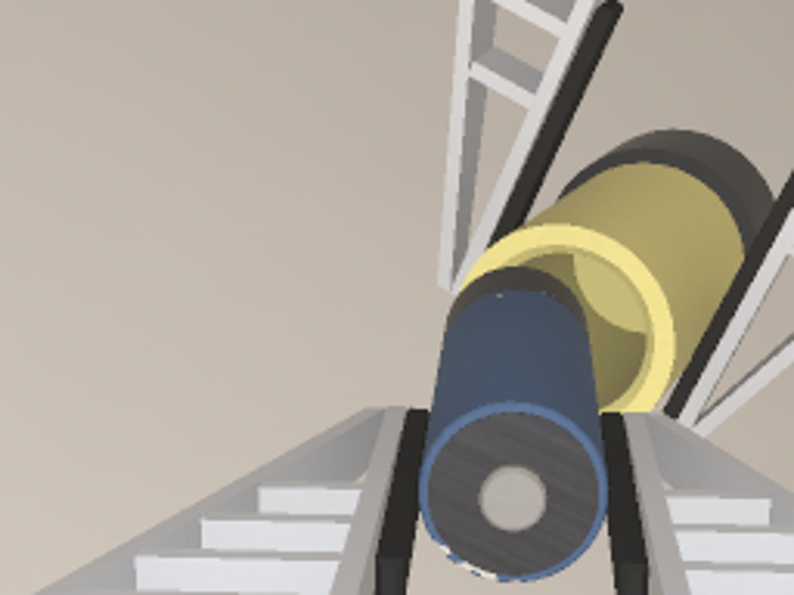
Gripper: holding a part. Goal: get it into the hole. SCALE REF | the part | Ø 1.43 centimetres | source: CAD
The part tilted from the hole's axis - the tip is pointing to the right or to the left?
left
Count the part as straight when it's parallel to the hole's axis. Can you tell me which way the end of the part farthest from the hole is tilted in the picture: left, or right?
Right
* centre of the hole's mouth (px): (561, 337)
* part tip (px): (516, 335)
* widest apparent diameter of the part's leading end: 144 px
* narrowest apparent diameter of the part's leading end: 138 px
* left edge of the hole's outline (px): (482, 329)
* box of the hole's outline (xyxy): [482, 255, 643, 417]
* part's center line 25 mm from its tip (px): (515, 404)
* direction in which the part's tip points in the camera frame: [0.05, -0.26, 0.96]
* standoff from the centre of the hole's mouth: 2.2 mm
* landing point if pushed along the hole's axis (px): (523, 330)
